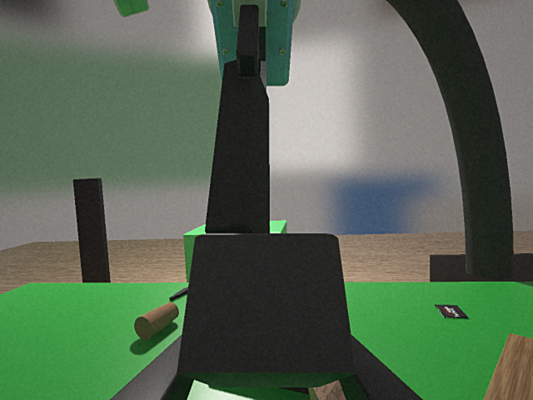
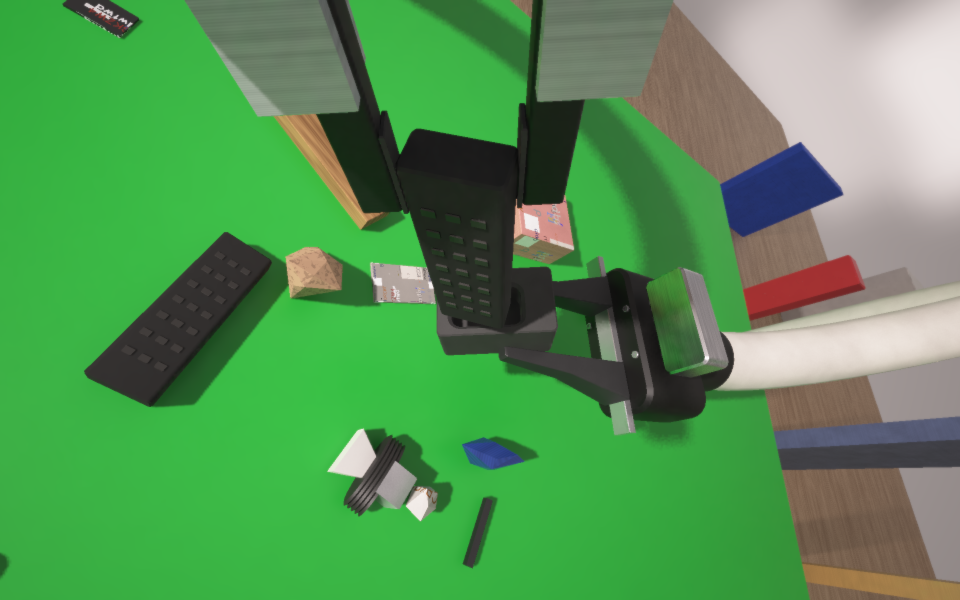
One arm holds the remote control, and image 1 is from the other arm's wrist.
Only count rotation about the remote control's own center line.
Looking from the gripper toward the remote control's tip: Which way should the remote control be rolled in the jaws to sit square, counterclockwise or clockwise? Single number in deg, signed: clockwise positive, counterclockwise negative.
-18
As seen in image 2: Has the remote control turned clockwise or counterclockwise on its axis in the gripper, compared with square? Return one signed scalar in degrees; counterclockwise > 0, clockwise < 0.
-18
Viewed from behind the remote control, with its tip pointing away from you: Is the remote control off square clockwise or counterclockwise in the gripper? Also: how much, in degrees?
18° clockwise
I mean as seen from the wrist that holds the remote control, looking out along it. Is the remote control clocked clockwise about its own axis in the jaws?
yes
